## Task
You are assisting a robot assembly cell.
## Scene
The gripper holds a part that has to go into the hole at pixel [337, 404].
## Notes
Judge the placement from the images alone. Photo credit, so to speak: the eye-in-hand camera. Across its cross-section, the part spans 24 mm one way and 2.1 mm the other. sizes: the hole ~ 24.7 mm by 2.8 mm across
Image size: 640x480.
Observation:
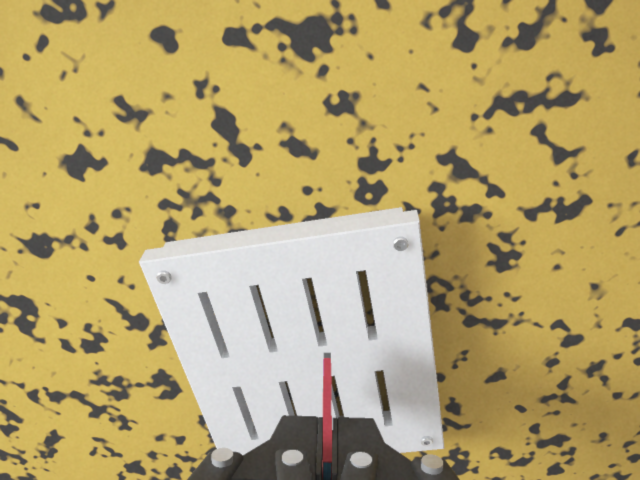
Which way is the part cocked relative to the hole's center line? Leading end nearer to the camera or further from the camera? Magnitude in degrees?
nearer, 7°
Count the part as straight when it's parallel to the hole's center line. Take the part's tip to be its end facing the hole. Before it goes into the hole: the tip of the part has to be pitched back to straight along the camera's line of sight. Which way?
Away from the lens
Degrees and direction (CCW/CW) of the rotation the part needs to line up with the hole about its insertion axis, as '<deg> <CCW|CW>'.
11 CCW
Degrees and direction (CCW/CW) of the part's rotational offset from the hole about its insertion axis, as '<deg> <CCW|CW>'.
11 CW
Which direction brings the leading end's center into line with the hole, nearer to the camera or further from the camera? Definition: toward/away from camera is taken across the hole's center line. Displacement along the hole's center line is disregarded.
further
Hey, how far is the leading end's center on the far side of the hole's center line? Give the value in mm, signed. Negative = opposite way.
-20.0
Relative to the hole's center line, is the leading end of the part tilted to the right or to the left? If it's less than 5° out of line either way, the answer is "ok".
ok
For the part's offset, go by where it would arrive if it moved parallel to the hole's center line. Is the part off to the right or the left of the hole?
It's off to the left.
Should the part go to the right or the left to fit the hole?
It should go to the right.
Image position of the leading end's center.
(326, 380)
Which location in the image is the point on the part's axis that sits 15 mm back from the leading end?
(326, 426)
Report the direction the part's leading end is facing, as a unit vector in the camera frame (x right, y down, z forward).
[0.01, -0.62, 0.79]
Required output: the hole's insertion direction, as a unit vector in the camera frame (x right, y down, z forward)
[0.03, -0.51, 0.86]
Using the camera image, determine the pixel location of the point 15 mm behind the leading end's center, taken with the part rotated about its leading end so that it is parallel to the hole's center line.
(325, 421)
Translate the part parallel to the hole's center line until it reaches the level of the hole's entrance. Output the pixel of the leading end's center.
(327, 356)
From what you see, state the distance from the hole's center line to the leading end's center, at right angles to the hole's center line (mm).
20.2 mm
